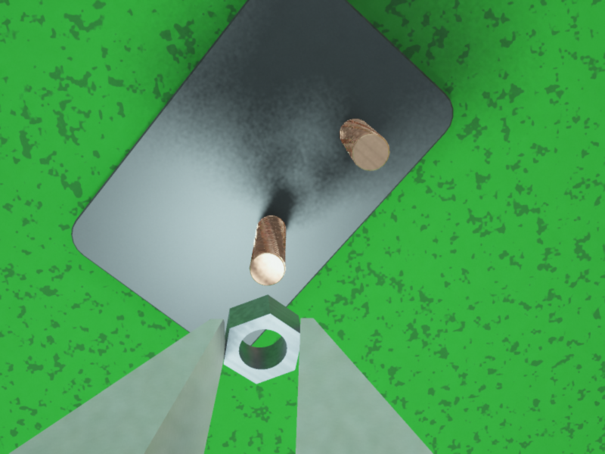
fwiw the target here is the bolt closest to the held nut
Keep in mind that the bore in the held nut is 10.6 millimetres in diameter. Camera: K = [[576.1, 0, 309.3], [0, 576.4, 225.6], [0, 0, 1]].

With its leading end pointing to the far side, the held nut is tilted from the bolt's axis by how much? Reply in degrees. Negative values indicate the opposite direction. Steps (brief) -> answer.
If it were straight, the held nut would be seen about 26° from end-on
It's seen about 33° from end-on
Its back end leans 33 - 26 = 7° to the far side, so its leading end points to the near side
Answer: -7

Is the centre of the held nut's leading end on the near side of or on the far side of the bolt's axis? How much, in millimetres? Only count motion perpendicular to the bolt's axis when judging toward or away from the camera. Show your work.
Leading end at x=261, y=328, bolt at x=267, y=269
Gap along the axis ≈ 24.4 mm
Pushed straight on, it lands at x=265, y=288
Its miss has a component of 18.7 px to the far side
Scale that way ≈ 3.44 px/mm
Offset = 18.7 / 3.44 = 5.4 mm
Answer: 5.4 mm to the far side
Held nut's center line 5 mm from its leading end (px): x=262, y=340
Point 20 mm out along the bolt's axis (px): x=264, y=299
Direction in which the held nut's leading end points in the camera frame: [-0.13, -0.39, 0.91]
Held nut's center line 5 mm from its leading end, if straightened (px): x=260, y=338
